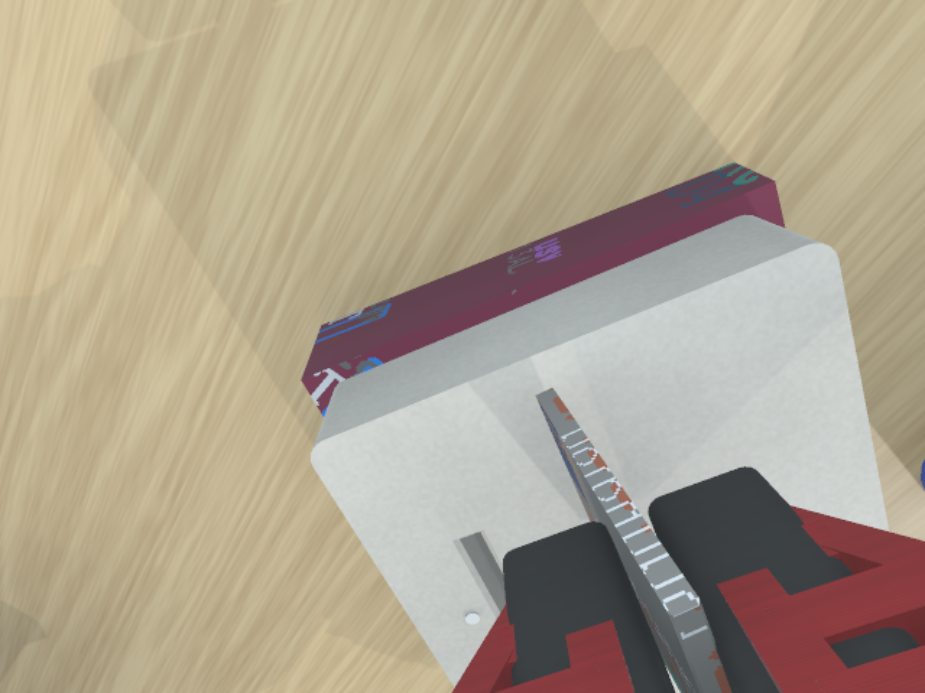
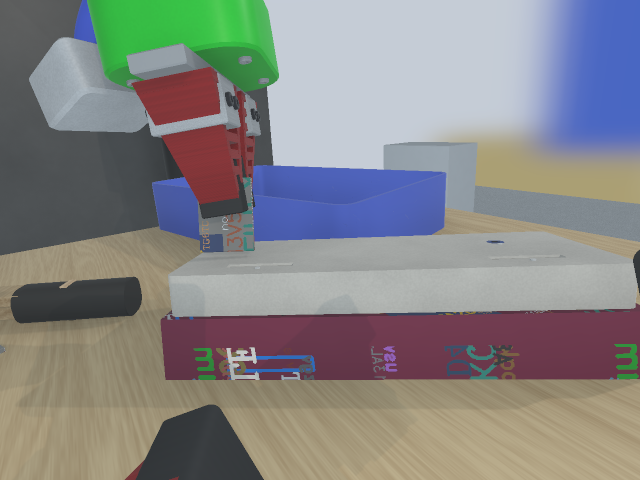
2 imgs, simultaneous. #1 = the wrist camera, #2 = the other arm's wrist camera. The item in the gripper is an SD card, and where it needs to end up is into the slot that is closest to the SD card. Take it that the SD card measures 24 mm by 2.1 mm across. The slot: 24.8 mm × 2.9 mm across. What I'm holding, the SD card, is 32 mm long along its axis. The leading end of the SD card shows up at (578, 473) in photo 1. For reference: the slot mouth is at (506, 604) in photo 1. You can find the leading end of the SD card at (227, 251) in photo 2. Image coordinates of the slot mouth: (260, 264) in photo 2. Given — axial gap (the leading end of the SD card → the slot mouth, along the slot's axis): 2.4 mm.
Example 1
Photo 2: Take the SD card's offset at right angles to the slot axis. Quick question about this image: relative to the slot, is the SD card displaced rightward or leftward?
It's displaced leftward.
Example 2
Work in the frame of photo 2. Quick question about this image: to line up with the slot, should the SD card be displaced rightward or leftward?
It should be displaced rightward.
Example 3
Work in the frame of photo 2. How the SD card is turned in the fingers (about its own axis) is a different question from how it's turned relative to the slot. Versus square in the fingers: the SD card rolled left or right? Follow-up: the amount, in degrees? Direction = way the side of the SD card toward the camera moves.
0°
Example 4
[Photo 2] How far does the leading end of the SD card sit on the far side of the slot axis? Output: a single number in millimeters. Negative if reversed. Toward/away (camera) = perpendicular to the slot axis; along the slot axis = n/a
20
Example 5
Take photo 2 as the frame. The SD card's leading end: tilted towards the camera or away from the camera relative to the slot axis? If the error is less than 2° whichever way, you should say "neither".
towards
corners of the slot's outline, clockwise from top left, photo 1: (459, 542), (480, 535), (547, 660), (528, 666)
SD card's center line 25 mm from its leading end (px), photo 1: (681, 645)
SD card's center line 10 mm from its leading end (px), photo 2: (226, 228)
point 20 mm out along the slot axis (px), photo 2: (256, 214)
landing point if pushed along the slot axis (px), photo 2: (228, 256)
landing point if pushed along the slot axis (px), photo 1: (574, 462)
